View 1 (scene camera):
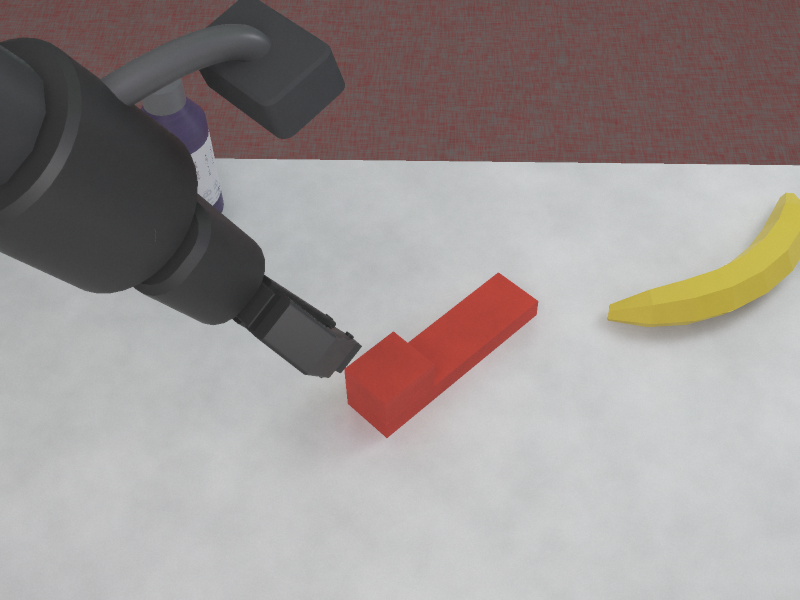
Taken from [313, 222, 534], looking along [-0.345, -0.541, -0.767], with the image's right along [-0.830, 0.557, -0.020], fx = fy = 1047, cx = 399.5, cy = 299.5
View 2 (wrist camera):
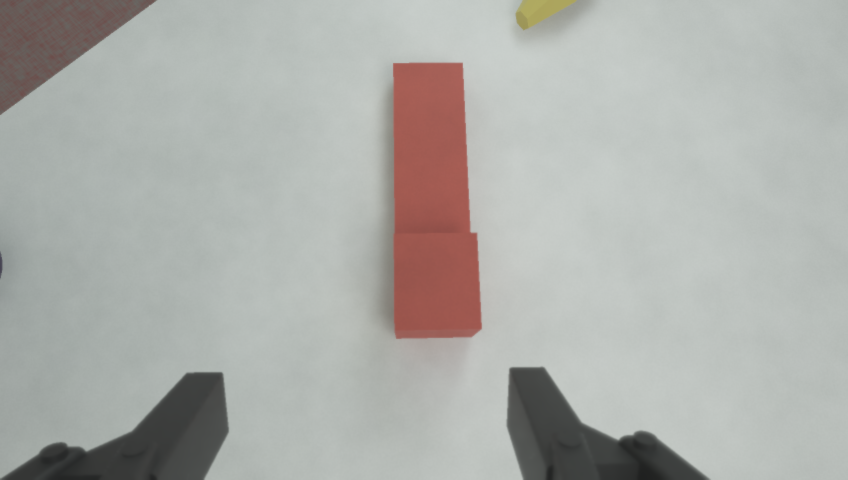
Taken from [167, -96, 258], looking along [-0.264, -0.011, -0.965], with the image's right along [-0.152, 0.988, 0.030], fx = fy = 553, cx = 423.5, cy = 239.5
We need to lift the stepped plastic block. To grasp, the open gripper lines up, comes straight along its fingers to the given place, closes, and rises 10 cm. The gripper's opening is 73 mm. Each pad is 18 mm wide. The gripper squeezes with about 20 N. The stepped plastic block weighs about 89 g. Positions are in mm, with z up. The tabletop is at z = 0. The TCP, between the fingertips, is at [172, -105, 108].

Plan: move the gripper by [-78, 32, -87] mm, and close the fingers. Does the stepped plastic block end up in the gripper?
No
